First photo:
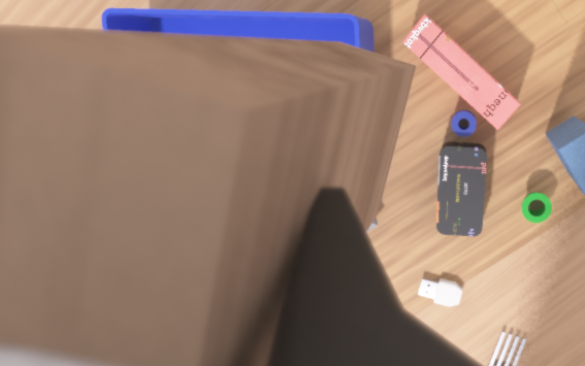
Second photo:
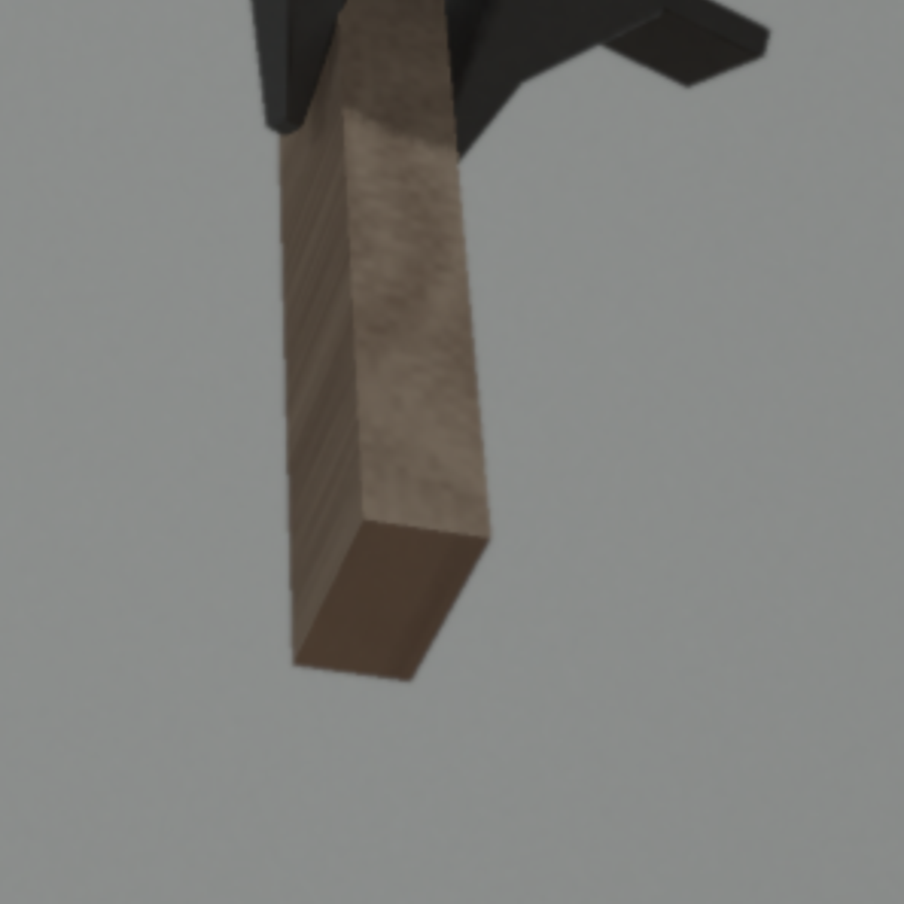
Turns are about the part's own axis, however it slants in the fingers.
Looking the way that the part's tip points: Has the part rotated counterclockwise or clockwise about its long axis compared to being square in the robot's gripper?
clockwise
